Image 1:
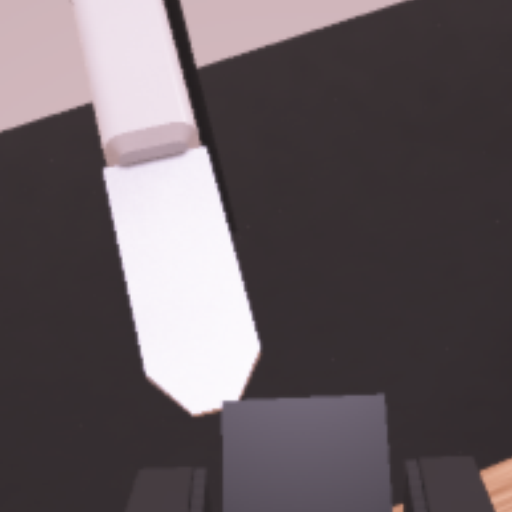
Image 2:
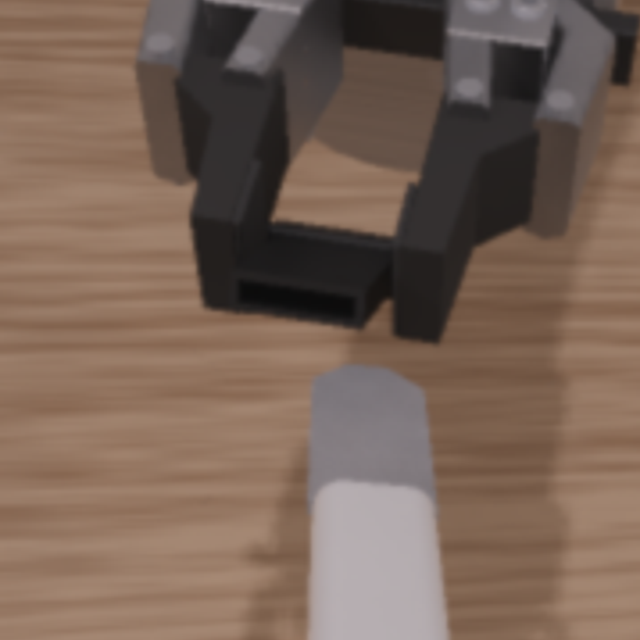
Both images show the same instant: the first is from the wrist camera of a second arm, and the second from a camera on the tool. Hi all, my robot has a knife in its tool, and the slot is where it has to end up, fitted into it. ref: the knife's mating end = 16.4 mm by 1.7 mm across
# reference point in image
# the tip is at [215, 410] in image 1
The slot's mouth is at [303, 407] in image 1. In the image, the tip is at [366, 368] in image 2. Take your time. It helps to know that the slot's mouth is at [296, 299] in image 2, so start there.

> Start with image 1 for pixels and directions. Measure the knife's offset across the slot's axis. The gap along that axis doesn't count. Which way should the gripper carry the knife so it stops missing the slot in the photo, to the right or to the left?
It should carry it to the right.
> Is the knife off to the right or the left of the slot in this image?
The left
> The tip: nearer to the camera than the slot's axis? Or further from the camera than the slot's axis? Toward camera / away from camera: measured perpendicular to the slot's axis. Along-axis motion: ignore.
further
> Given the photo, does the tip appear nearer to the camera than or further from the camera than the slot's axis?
further
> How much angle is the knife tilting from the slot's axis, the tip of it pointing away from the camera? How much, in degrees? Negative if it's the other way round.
-8
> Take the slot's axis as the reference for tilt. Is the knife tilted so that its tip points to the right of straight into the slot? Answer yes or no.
yes
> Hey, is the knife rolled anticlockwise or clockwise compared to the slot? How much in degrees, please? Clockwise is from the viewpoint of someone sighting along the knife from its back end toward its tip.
1 degree clockwise
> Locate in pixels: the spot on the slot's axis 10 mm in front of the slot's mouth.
[300, 339]
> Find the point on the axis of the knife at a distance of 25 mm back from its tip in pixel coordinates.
[181, 271]
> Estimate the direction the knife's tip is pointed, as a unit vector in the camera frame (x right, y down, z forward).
[0.23, 0.88, -0.42]
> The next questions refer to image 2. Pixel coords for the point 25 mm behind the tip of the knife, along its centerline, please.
[369, 438]
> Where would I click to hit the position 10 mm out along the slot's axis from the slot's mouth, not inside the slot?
[281, 313]
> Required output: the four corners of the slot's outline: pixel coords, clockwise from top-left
[238, 279], [356, 296], [354, 320], [237, 302]
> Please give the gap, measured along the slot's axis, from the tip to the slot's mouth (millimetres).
3.7
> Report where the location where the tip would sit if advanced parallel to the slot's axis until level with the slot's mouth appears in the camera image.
[371, 362]
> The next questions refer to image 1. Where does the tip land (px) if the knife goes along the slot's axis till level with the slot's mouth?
[215, 435]
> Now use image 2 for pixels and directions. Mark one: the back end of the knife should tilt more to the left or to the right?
left
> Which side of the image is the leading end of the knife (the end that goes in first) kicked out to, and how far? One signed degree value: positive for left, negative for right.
11°
